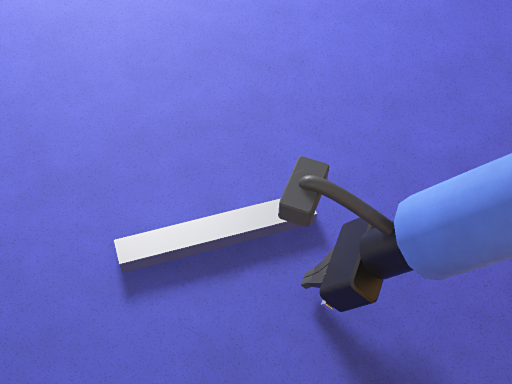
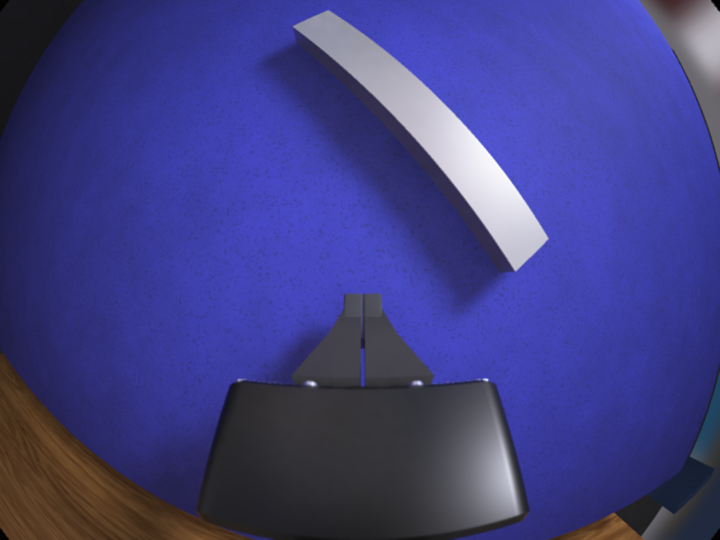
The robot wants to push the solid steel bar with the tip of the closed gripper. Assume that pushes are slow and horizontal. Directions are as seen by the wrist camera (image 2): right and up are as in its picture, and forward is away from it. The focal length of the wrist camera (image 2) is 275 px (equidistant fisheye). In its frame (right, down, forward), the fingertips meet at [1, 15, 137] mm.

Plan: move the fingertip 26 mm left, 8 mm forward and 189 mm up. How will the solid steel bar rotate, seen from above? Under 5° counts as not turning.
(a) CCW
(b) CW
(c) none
b

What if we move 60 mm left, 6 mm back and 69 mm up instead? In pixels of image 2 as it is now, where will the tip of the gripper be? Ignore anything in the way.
[249, 166]
